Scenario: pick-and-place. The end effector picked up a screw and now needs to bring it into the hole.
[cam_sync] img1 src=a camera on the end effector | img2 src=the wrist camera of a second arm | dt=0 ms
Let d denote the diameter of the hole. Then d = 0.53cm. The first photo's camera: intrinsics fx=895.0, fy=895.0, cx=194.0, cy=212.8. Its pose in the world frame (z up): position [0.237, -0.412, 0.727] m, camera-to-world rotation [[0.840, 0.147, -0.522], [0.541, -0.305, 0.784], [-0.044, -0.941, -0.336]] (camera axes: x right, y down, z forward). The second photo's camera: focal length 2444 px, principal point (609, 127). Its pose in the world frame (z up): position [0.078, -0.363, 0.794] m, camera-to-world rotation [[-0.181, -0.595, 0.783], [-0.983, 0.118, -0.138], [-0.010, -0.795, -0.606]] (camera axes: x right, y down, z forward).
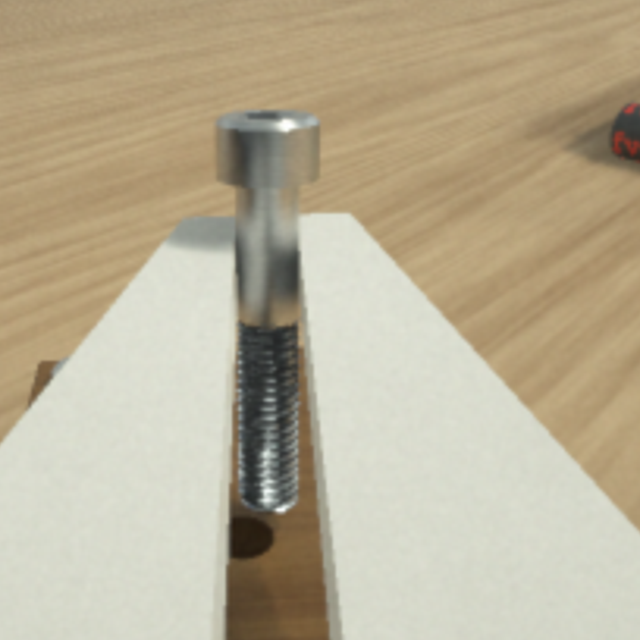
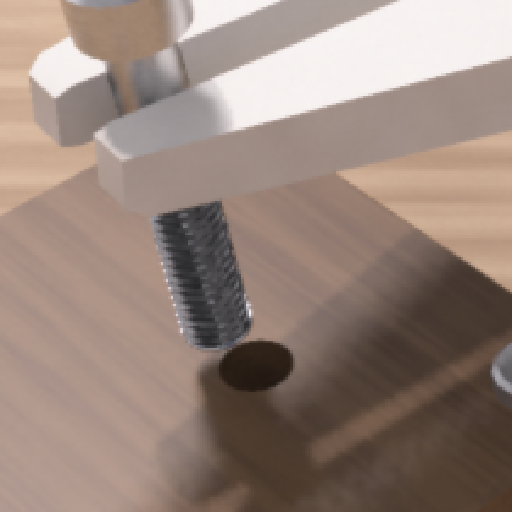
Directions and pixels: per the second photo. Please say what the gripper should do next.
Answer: Tilt the screw's top 5° right, pivoting on its lower end. Move the screw 2.2 mm right and 1.3 mm closer to the camera. Then push it straight in.
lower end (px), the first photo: (268, 498)
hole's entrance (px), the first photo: (242, 537)
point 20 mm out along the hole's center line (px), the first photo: (235, 316)
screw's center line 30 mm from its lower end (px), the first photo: (266, 135)
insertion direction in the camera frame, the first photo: [0.04, 0.94, 0.34]
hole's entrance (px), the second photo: (256, 365)
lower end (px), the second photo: (218, 328)
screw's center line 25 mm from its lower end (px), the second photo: (139, 45)
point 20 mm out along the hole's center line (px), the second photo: (226, 136)
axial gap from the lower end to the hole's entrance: 2.8 mm
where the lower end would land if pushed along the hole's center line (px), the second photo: (222, 357)
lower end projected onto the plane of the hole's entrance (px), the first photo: (269, 525)
